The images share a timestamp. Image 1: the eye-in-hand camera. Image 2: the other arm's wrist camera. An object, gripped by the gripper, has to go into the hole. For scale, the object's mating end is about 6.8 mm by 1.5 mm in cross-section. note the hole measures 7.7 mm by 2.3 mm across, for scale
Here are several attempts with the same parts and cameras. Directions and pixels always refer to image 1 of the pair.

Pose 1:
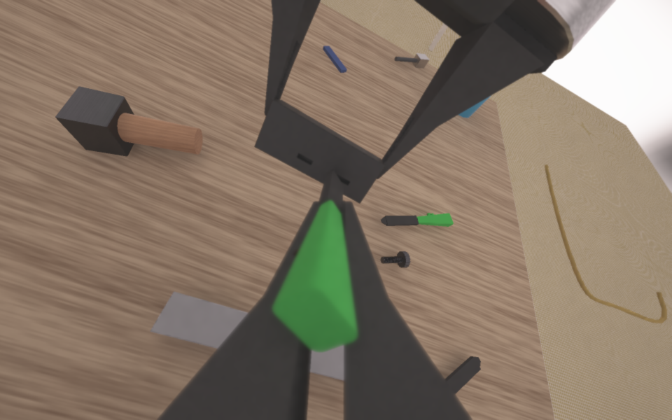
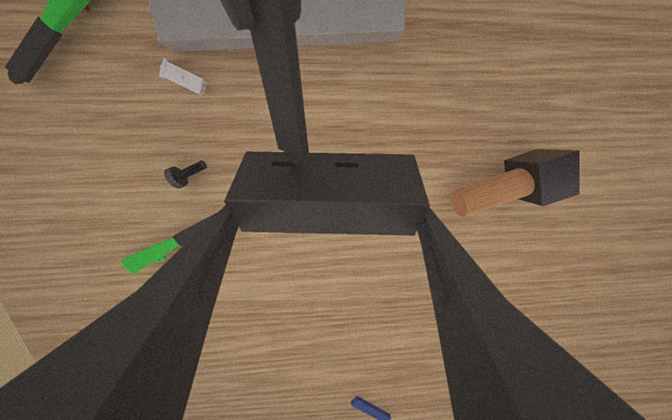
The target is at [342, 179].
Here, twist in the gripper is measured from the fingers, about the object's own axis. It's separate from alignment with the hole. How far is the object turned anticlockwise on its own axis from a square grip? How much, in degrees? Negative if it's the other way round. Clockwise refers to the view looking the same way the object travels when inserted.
31
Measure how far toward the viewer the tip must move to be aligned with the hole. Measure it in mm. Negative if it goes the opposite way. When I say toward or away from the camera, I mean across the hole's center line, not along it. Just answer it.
-2
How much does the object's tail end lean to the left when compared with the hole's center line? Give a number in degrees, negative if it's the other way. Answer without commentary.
0
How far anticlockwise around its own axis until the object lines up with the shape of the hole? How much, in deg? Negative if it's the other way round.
29
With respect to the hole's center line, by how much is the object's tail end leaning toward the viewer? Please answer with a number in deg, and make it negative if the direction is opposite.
0
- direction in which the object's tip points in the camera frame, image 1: [0.03, -0.43, 0.90]

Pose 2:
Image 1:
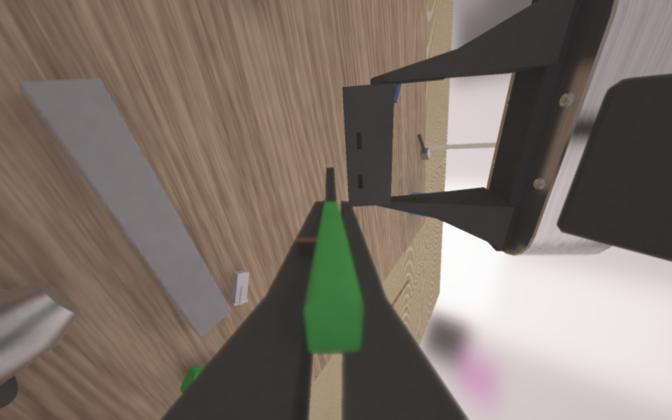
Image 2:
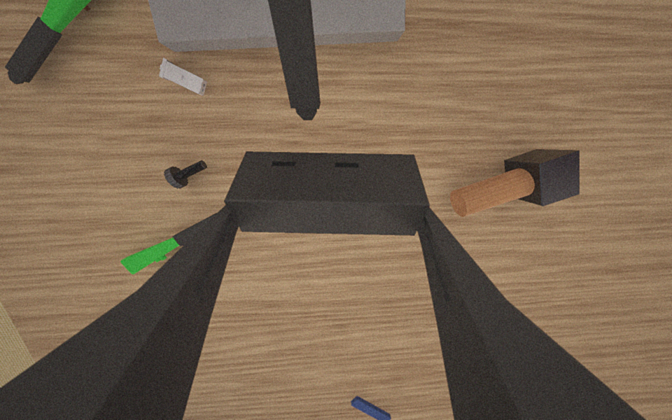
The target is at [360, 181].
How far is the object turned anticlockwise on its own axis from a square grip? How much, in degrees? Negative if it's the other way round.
0
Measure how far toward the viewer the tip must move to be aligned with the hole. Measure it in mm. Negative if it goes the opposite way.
-6
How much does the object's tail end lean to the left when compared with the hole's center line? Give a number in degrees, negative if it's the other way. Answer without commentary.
-4
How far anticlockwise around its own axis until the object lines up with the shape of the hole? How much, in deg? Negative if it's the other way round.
4
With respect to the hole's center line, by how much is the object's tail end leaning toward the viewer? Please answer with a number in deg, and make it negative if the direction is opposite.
-2
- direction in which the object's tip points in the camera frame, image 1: [-0.03, -0.46, 0.89]

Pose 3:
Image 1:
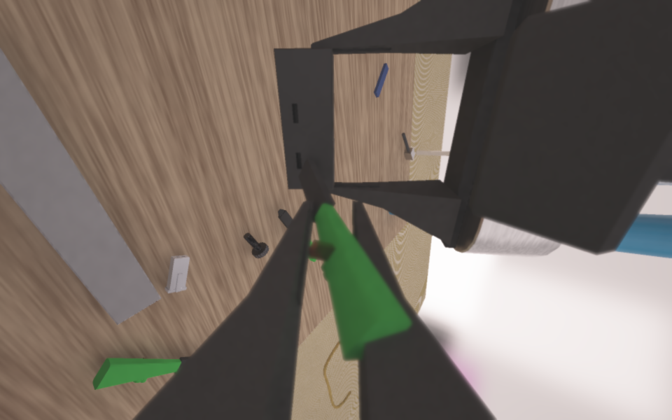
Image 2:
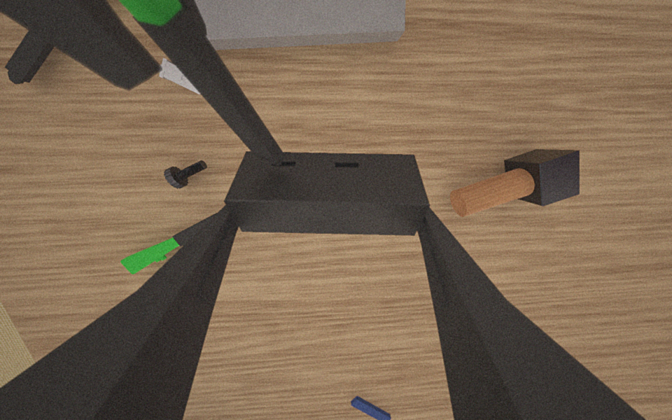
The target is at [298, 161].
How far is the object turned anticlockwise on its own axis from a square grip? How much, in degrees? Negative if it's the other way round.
-31
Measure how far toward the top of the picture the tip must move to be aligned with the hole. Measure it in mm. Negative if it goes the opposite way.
1
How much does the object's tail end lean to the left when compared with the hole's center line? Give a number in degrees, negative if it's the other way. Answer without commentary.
-18
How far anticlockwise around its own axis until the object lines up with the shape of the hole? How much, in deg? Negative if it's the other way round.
29
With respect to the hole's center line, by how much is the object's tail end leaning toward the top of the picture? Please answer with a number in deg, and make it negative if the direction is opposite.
-10
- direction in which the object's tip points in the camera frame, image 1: [-0.27, -0.57, 0.78]

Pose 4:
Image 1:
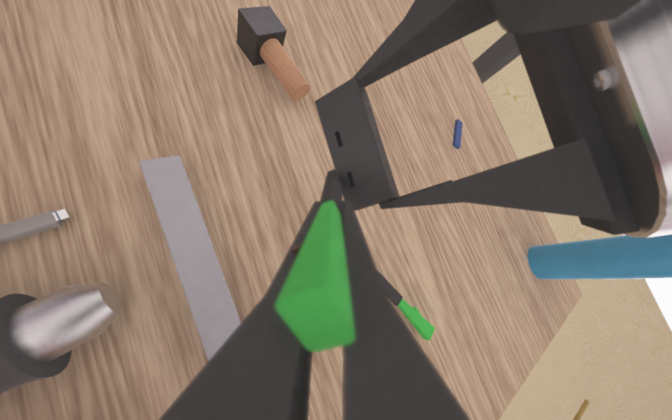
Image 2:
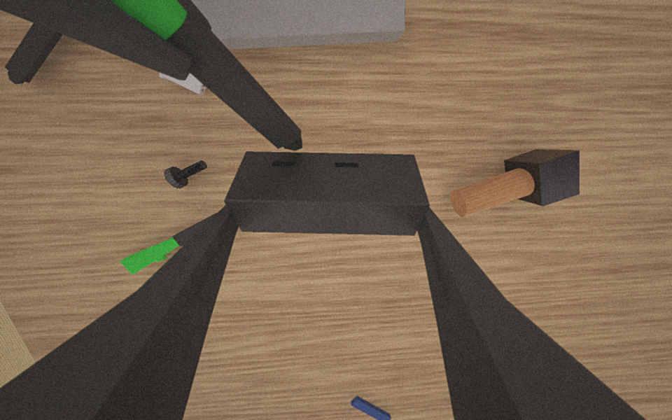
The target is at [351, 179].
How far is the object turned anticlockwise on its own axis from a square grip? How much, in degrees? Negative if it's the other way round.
24
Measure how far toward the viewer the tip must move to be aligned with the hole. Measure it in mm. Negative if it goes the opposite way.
8
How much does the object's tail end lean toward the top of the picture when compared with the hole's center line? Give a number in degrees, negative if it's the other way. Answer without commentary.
-16
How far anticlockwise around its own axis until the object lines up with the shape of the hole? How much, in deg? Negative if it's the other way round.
-1
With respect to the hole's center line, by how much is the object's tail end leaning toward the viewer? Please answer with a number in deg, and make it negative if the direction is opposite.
27
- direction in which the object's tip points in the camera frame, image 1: [0.03, -0.43, 0.90]

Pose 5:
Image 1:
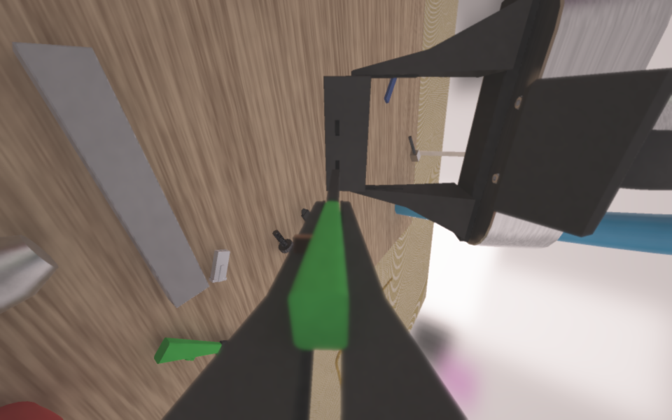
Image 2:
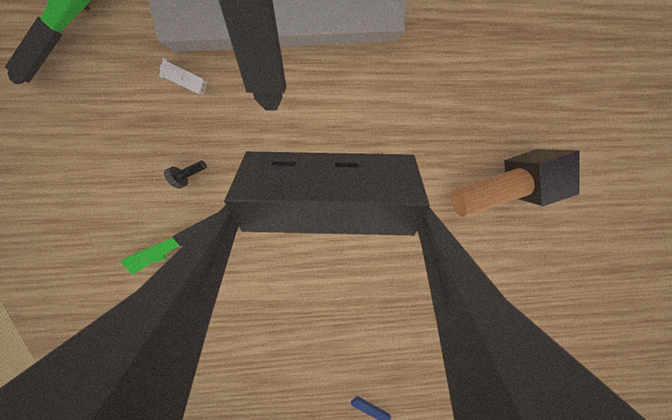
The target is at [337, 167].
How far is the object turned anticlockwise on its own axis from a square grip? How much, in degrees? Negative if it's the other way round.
0
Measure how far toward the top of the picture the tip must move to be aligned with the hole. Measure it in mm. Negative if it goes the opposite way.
0
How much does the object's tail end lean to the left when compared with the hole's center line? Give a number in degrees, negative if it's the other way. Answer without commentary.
0
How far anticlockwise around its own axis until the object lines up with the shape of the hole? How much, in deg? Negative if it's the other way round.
0
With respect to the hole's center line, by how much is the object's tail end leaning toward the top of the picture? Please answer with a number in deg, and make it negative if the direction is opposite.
0
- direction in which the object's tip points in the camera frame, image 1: [0.03, -0.43, 0.90]
